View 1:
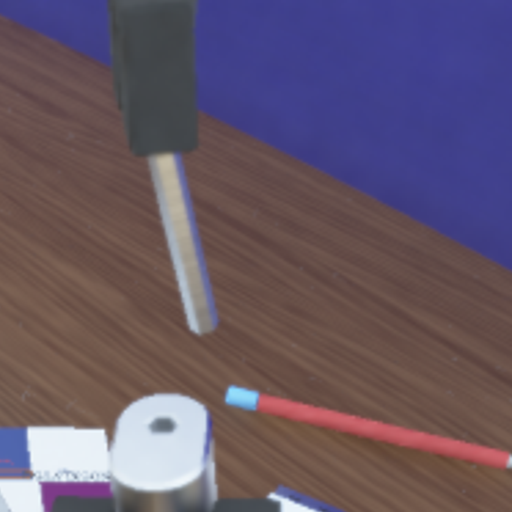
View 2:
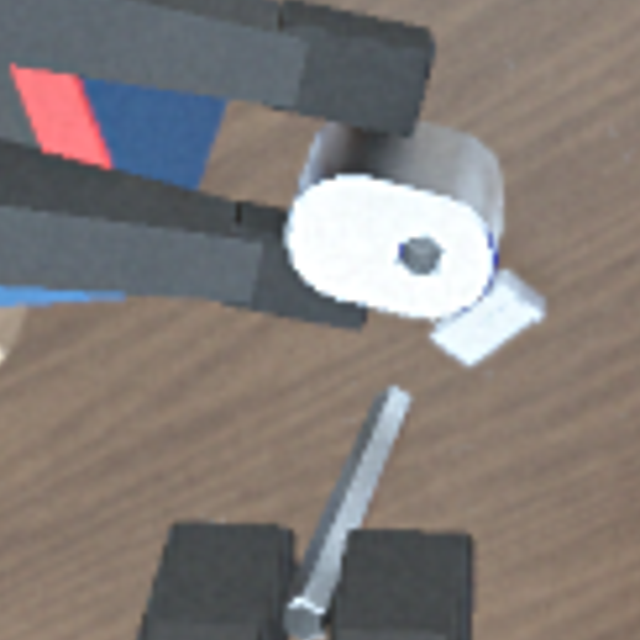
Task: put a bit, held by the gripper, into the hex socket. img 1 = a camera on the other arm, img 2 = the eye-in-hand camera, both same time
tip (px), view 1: [204, 326]
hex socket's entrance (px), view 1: [162, 423]
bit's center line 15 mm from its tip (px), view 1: [181, 230]
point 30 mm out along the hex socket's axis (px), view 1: [146, 227]
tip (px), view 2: [393, 404]
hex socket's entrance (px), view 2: [421, 259]
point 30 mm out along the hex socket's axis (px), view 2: [393, 434]
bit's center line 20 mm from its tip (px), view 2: [352, 503]
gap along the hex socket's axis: 16 mm
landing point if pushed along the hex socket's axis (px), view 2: [408, 317]
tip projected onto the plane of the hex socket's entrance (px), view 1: [210, 422]

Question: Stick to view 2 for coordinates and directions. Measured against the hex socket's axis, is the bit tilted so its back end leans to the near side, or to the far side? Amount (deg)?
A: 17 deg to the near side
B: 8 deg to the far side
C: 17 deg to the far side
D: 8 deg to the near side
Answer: D

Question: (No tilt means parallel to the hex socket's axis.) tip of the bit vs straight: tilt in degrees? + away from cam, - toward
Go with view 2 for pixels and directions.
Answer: +8°

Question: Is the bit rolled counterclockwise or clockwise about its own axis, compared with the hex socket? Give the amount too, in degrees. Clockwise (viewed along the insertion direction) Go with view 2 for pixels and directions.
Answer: Hard to tell from this view: somewhere between 9 deg counterclockwise and 41 deg counterclockwise. I'd look again from closer, or from another side.

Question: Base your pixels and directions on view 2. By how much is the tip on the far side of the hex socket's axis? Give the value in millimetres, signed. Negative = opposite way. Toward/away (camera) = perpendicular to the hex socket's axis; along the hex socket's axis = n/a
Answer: +7

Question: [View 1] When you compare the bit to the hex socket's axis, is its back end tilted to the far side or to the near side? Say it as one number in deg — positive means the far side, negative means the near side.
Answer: -6

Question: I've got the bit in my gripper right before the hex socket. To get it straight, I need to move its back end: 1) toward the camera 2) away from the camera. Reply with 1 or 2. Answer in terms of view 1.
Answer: 2
